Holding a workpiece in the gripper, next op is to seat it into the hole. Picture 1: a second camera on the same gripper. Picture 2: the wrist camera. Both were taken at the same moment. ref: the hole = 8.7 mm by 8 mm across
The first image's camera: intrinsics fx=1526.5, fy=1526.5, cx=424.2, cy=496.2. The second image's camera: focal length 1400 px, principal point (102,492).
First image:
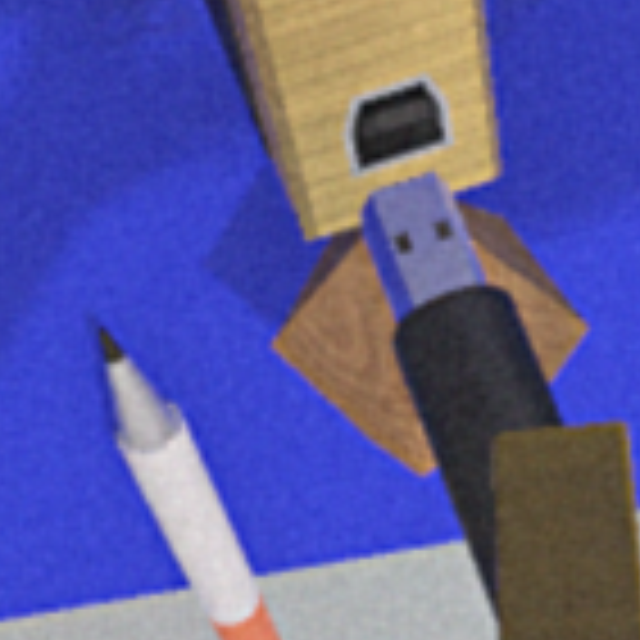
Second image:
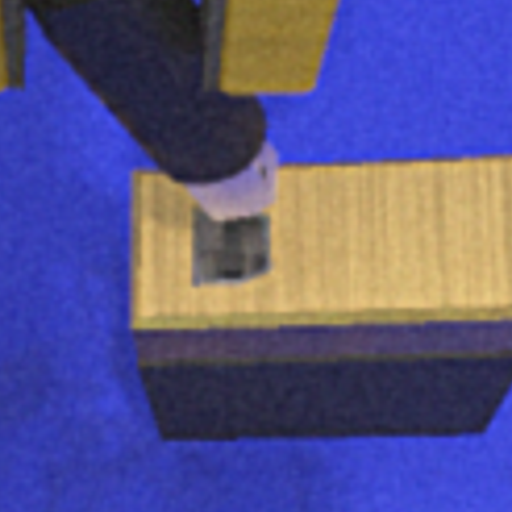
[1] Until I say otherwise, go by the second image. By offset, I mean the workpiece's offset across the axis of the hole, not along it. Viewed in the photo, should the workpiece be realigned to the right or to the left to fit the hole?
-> Left
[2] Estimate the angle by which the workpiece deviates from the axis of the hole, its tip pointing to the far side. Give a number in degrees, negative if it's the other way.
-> -1
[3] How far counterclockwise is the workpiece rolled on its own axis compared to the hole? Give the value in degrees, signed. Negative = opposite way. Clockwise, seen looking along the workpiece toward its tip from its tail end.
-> 1
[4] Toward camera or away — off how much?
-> 2.7 mm away from the camera.
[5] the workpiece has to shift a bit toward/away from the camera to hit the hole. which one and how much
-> toward, 2.7 mm
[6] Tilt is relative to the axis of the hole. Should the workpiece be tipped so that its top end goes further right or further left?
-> right
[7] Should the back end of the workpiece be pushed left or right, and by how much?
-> Right, 16°
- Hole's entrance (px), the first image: (396,124)
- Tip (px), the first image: (402,199)
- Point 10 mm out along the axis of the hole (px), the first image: (431,197)
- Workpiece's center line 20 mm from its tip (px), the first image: (483,403)
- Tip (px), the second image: (246,183)
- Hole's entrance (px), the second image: (231,244)
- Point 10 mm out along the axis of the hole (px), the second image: (228,211)
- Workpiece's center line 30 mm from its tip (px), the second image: (148,54)
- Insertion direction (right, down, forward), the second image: [0.12, 0.21, 0.97]
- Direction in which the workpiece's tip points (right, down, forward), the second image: [0.39, 0.20, 0.90]
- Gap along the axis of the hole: 11.0 mm
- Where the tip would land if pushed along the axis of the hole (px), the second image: (248,222)
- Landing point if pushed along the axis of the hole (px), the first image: (364,117)
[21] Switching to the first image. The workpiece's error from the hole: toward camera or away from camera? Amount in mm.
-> Toward camera, 2.5 mm.
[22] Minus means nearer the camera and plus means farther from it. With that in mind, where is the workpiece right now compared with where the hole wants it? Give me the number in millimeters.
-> -2.5 mm
